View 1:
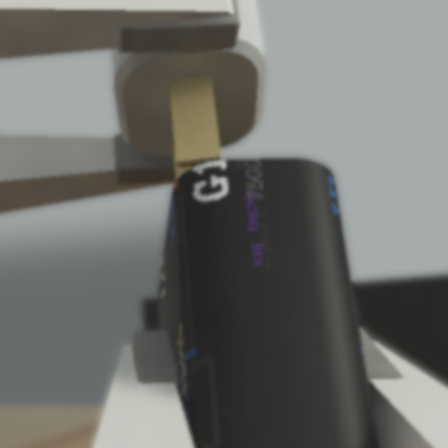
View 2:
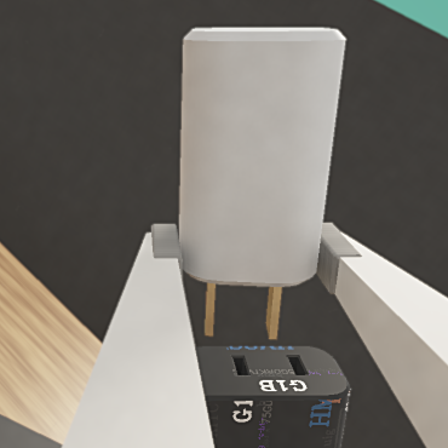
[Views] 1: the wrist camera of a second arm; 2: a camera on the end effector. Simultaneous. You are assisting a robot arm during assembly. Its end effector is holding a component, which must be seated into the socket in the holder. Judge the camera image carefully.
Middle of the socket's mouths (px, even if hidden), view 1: (252, 227)
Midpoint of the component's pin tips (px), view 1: (199, 189)
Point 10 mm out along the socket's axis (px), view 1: (245, 166)
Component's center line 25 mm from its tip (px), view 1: (185, 61)
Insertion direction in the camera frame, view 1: [0.02, 0.91, -0.41]
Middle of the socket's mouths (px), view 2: (268, 364)
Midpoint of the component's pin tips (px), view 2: (239, 330)
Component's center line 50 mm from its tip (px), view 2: (257, 81)
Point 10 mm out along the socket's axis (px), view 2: (272, 325)
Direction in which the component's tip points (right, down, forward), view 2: [0.01, 0.93, 0.38]
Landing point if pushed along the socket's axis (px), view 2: (236, 379)
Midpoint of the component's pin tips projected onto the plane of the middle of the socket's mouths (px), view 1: (205, 258)

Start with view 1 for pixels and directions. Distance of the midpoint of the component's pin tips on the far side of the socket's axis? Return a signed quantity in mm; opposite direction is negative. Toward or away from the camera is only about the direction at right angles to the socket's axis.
+7.0

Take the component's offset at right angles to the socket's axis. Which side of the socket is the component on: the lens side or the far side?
the far side

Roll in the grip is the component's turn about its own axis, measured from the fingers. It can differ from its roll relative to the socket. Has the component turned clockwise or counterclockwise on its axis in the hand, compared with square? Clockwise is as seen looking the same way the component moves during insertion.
Clockwise

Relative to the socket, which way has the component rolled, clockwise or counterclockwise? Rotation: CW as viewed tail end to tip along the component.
Clockwise

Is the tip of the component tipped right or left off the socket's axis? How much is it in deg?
Right, 1 deg

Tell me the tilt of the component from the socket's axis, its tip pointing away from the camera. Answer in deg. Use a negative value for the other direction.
0

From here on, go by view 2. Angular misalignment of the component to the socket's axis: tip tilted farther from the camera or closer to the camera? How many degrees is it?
Farther, 1 deg

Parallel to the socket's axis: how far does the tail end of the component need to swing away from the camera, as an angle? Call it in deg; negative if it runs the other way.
+1
